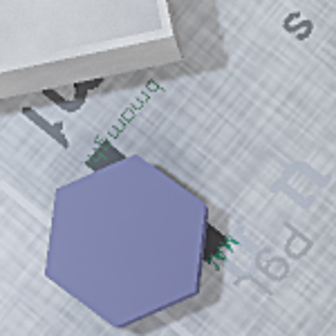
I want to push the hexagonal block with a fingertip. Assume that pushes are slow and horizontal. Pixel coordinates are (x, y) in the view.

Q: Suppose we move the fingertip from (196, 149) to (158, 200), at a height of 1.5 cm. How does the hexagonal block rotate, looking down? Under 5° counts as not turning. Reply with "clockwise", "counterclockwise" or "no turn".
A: no turn

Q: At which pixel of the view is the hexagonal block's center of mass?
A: (128, 241)
